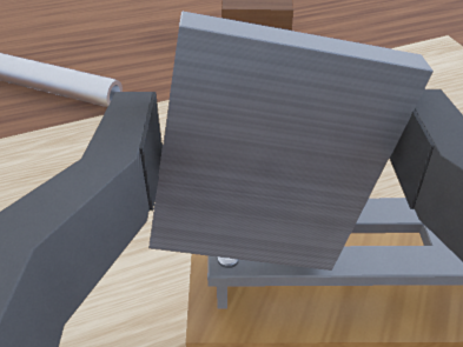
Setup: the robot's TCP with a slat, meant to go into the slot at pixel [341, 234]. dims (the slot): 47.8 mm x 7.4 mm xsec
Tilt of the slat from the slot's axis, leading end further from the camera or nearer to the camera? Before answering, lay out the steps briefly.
If it were straight, the slat would be seen about 34° from end-on
It's seen about 42° from end-on
Its back end leans 42 - 34 = 8° further from the camera, so its leading end points nearer to the camera
Final answer: Nearer
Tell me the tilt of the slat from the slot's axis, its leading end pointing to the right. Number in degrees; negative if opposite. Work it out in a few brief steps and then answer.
Leading end at (241, 250)
50 mm back along its center line: (295, 81)
If it were straight, that would be at (244, 94)
The difference has a component of 45.8 px to the right
At about 5.29 px/mm, that's 45.8 / 5.29 = 8.7 mm
Its back end leans asin(8.7 / 50) = 10° that way, so its leading end points to the left
Final answer: -10
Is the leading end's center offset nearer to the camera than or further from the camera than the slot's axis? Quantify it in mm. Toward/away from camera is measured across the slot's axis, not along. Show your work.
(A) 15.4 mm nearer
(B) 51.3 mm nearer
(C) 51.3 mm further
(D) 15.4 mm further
Leading end at (241, 250), slot at (341, 234)
Gap along the axis ≈ 6.7 mm
Pushed straight in, it lands at (241, 264)
Its miss has a component of 47.1 px nearer to the camera
Scale that way ≈ 3.05 px/mm
Offset = 47.1 / 3.05 = 15.4 mm
Final answer: A
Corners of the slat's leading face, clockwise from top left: (151, 229), (327, 250), (331, 271), (148, 249)
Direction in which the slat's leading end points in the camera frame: [-0.19, 0.78, 0.60]
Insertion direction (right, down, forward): [0.01, 0.72, 0.69]
